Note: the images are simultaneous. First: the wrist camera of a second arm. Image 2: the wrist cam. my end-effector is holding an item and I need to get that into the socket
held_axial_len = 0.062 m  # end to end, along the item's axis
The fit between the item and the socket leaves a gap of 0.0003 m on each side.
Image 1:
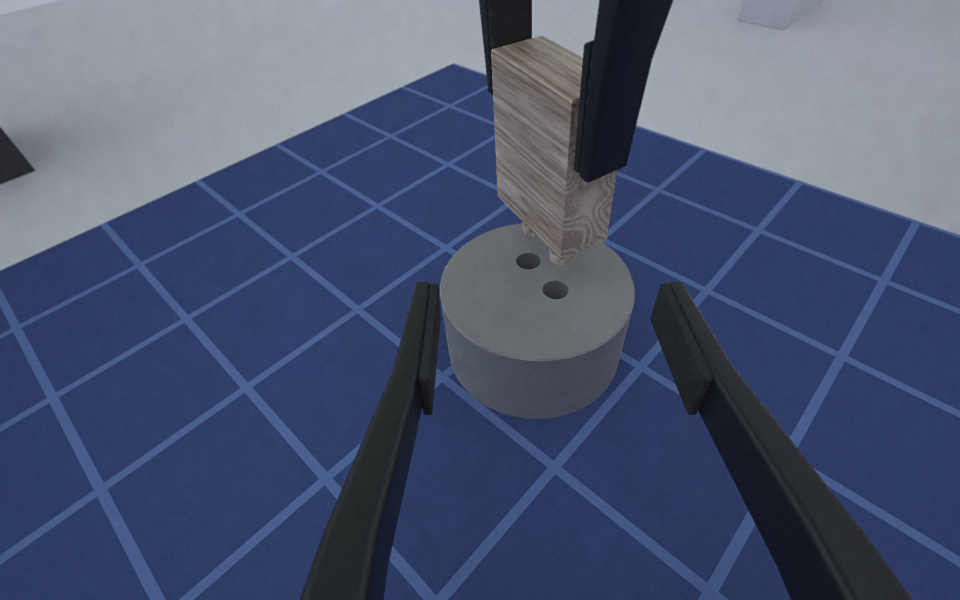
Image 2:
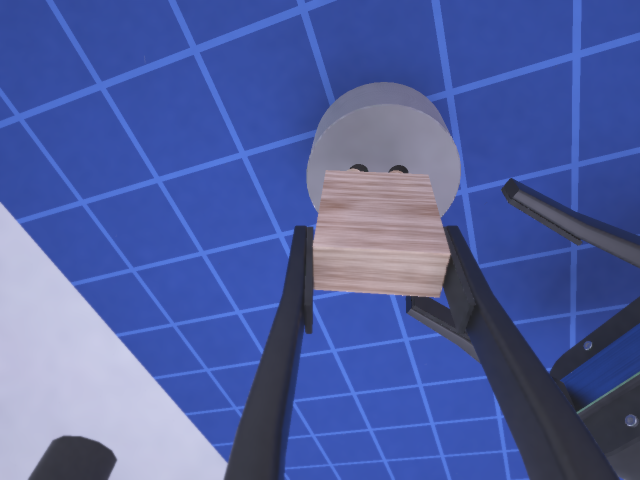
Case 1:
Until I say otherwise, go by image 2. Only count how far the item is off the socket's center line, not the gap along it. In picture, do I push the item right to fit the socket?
Yes

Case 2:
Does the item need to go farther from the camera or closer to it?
Farther from the camera, by 3.8 mm.

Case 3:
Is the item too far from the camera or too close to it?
Too close to the camera, by 3.8 mm.

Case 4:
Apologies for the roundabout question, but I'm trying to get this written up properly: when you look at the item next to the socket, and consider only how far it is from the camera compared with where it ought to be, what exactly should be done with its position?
Move it farther from the camera
